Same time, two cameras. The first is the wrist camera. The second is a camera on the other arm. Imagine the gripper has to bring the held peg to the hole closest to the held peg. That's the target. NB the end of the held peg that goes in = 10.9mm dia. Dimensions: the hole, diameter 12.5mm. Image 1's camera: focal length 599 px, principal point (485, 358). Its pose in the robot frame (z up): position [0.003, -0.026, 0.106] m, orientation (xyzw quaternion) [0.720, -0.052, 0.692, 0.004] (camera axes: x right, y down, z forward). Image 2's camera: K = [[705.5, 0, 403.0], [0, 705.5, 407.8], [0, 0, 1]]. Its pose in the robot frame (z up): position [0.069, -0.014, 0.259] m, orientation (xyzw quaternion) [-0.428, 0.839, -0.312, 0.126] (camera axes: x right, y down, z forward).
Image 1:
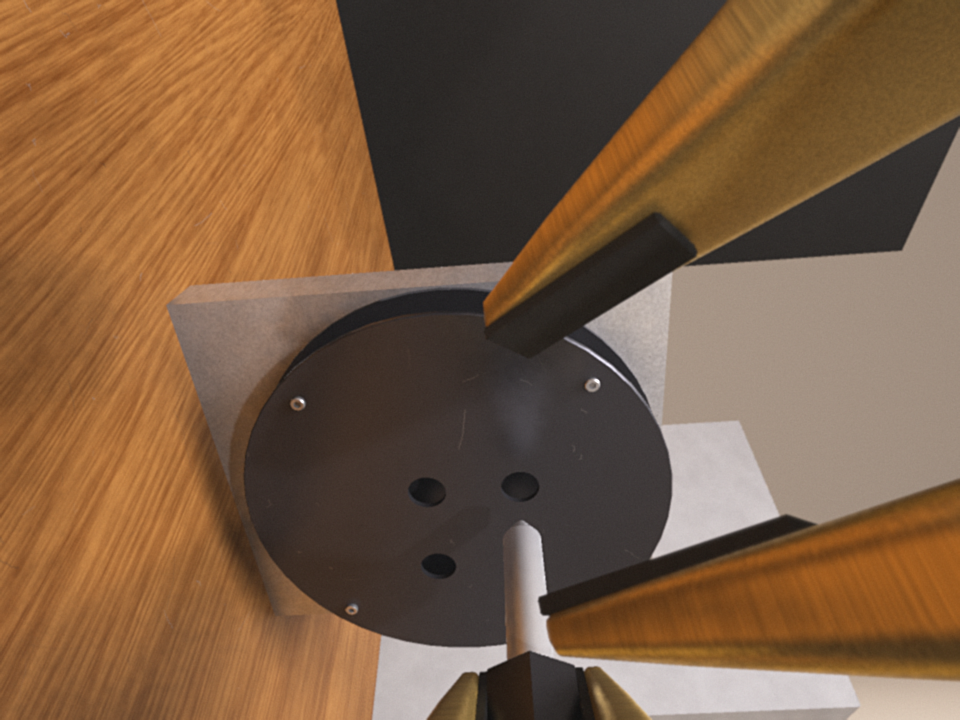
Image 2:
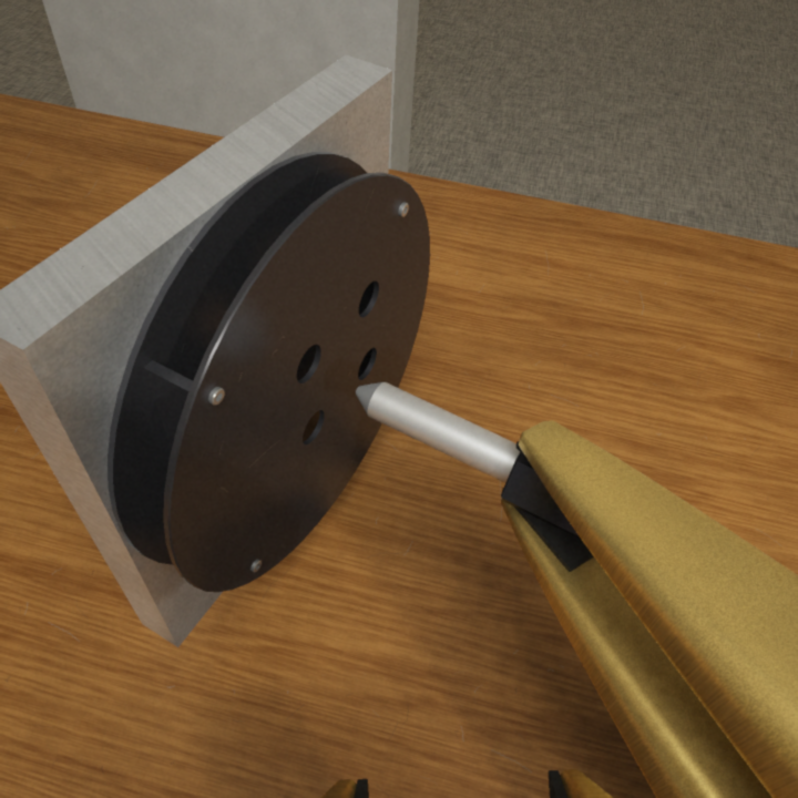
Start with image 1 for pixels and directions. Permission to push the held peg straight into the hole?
Yes. It's lined up and straight, so guide it straight in.
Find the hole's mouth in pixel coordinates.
(520, 487)
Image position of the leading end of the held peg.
(520, 523)
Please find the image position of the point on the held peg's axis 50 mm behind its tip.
(531, 681)
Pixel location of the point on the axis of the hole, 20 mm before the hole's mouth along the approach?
(523, 531)
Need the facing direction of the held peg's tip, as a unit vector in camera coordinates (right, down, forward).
[0.00, -0.46, 0.89]
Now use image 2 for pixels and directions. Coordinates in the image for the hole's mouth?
(309, 364)
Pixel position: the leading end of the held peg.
(357, 390)
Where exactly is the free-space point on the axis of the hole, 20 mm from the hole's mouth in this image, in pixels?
(367, 391)
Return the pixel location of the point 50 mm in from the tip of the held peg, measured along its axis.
(517, 466)
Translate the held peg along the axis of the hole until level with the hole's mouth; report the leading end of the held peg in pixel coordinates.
(308, 366)
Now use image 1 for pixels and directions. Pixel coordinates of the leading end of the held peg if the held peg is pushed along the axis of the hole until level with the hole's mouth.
(518, 486)
